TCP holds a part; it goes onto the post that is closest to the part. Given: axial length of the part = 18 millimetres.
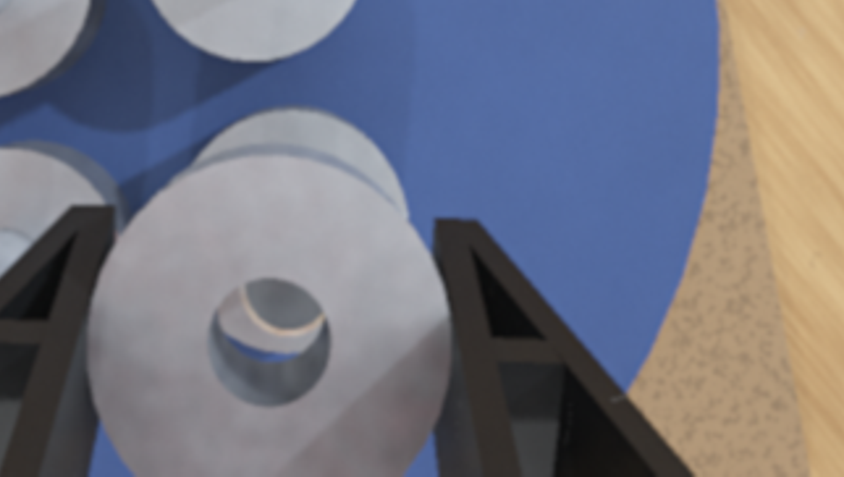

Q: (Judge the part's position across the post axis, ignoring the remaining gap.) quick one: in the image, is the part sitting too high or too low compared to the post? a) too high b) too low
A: b
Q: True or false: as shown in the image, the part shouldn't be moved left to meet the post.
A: True
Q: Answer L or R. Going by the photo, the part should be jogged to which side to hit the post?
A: R
